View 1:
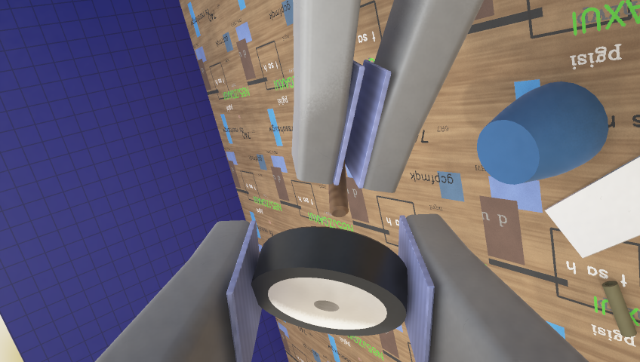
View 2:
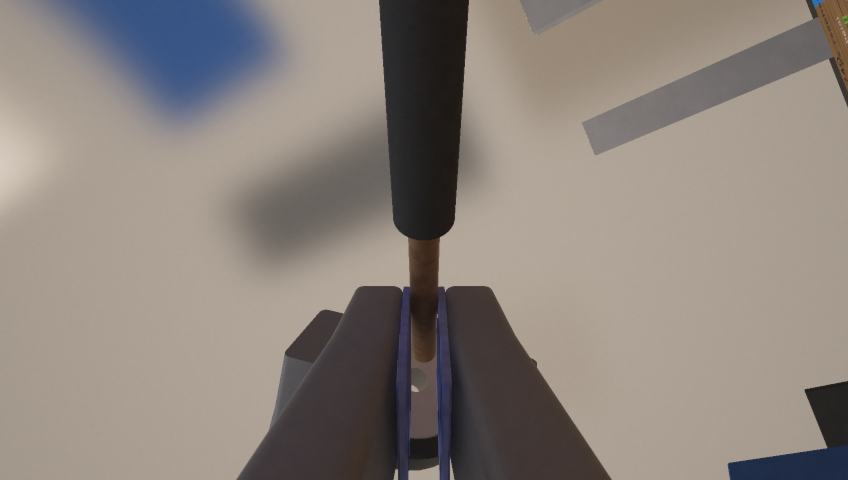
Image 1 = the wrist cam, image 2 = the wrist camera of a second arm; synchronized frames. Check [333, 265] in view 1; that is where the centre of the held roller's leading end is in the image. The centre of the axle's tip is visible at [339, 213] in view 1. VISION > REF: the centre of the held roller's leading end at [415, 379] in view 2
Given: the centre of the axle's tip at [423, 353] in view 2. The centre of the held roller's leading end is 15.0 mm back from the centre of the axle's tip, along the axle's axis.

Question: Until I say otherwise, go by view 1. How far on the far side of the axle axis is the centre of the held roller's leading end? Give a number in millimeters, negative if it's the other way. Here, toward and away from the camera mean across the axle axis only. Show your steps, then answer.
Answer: View 1: leading end at [333, 265], axle at [339, 213]
View 2: leading end at [415, 379], axle at [423, 353]
Let g be the gap along the axis, d the offset away from view 1's camera, and s the offset to the right in view 1
s ≈ -2.2 mm
In view 1 it looks 12.6 mm out along the axis: 0.83 g + 0.56 d + 0.01 s = 12.6
In view 2 it looks 6.1 mm out along the axis: 0.46 g - 0.85 d + 0.25 s = 6.1
Solving: g = 15.0 mm, d = 0.3 mm
Answer: 0.3

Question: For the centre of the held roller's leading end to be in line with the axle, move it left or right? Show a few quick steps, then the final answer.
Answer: Leading end at [333, 265], axle at [339, 213]
Gap along the axis ≈ 15.0 mm
Pushed straight on, it lands at [331, 214]
Its miss has a component of 8.1 px left
Scale that way ≈ 3.78 px/mm
Offset = 8.1 / 3.78 = 2.1 mm
Answer: Right

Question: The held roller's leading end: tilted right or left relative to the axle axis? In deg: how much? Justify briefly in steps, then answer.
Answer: Leading end at [333, 265]
10 mm back along its center line: [326, 304]
If it were straight, that would be at [334, 305]
The difference has a component of 8.2 px left
At about 4.38 px/mm, that's 8.2 / 4.38 = 1.9 mm
Its back end leans asin(1.9 / 10) = 11° that way, so its leading end points right
Answer: Right, 11°
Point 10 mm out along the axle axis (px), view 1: [341, 246]
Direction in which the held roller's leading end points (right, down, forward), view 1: [0.17, -0.77, 0.62]
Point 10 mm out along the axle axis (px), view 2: [423, 374]
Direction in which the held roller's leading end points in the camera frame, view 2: [0.18, -0.58, -0.79]
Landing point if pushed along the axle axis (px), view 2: [414, 349]
